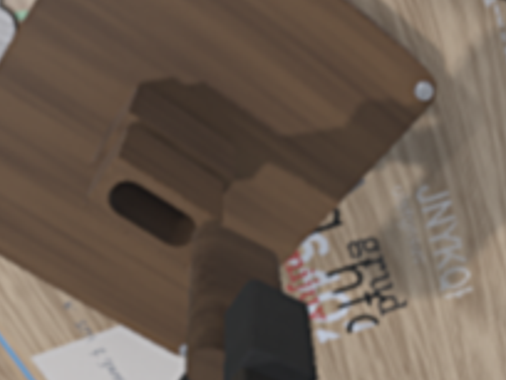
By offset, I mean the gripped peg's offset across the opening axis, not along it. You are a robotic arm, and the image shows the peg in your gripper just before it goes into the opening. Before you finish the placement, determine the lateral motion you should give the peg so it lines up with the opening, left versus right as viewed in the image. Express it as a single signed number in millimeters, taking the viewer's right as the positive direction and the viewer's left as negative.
-20.7 mm
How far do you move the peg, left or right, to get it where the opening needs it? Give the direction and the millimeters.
20.7 mm left
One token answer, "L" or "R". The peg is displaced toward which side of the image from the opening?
R
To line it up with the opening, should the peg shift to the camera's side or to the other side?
the camera's side
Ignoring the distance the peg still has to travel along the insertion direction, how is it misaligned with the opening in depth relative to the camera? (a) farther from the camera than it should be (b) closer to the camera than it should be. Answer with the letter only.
a
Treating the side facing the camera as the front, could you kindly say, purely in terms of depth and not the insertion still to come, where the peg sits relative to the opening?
Behind it
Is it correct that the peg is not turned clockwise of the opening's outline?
Yes
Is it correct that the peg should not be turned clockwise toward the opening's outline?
No
